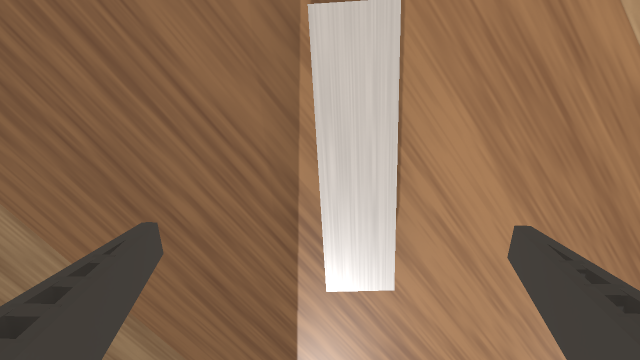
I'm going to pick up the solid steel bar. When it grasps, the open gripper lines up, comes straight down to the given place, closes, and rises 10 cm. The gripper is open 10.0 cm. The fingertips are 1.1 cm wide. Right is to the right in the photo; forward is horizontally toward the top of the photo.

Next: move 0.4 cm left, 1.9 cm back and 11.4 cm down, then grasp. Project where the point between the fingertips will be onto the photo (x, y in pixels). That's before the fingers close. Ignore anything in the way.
(325, 160)

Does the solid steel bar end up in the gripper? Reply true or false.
true

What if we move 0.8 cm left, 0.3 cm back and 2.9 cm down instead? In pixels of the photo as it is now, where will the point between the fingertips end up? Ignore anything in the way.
(311, 201)

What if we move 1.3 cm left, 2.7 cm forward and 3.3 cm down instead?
(294, 117)

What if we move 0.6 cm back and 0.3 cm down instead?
(332, 251)

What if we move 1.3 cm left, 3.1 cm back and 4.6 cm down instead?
(301, 242)

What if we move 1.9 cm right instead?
(398, 241)

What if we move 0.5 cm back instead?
(332, 255)

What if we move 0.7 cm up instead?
(332, 254)
